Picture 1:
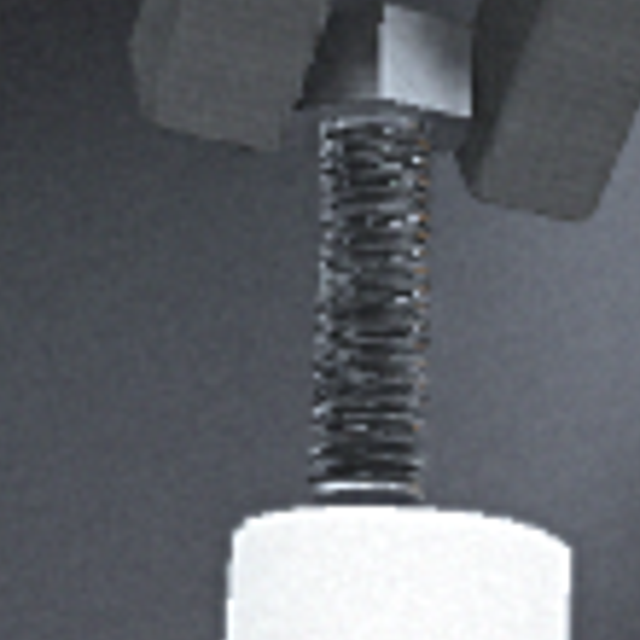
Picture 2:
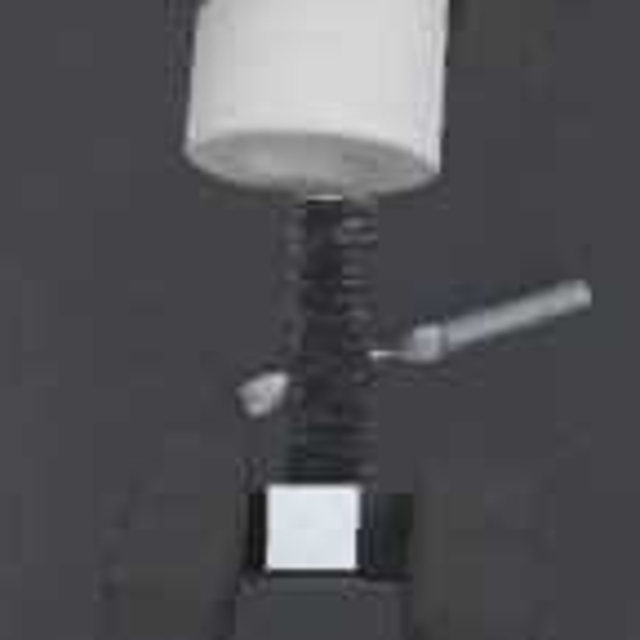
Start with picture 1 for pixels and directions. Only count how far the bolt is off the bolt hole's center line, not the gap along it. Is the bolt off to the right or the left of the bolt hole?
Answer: It's off to the left.
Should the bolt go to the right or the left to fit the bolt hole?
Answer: It should go to the right.
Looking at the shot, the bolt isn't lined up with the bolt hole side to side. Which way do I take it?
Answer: Right
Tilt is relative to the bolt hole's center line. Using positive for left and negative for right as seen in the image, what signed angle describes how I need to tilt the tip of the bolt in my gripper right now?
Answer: 2°
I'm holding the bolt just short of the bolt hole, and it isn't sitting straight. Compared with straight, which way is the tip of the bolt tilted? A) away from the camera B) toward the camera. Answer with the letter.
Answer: A
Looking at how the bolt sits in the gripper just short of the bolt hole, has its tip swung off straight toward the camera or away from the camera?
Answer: Its tip has swung 3° away from the camera.
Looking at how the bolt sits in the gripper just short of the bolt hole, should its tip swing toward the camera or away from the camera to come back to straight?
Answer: Its tip should swing 3° toward the camera.
